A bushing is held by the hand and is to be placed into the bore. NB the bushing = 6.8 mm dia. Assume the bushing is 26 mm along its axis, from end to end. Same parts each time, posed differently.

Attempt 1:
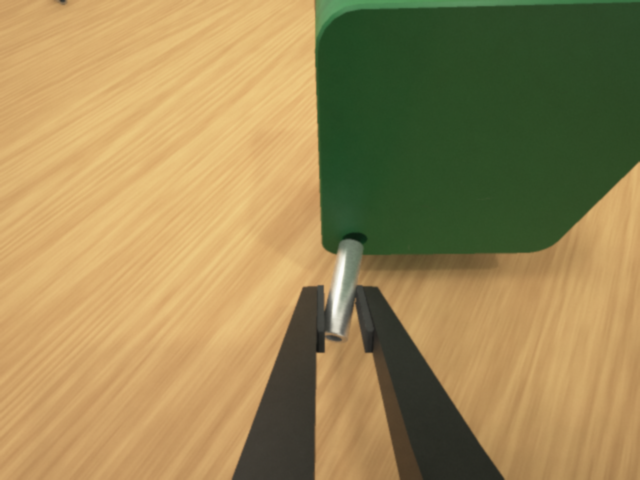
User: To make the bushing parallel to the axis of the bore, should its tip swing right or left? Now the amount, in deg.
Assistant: Left, 11.8°
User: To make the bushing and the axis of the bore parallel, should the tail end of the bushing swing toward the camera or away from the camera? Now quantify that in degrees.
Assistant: Away, 2.0°
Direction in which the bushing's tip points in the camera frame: [0.21, -0.81, 0.55]

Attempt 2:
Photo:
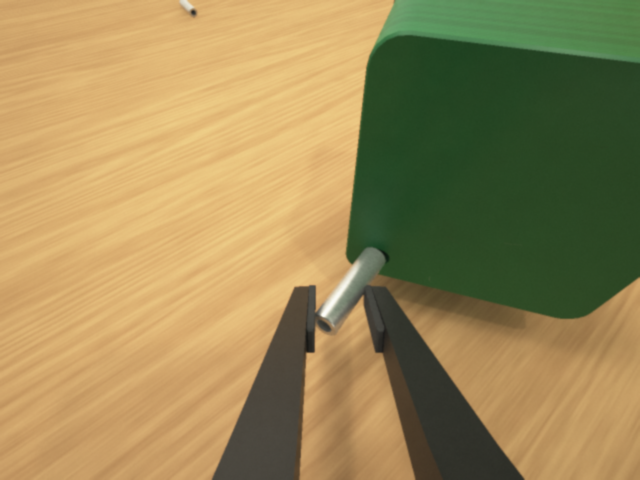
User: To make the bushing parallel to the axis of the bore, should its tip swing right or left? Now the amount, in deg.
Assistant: Left, 16.6°
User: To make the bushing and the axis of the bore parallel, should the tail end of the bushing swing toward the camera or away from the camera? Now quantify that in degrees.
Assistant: Away, 5.7°
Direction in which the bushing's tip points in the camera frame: [0.54, -0.58, 0.60]
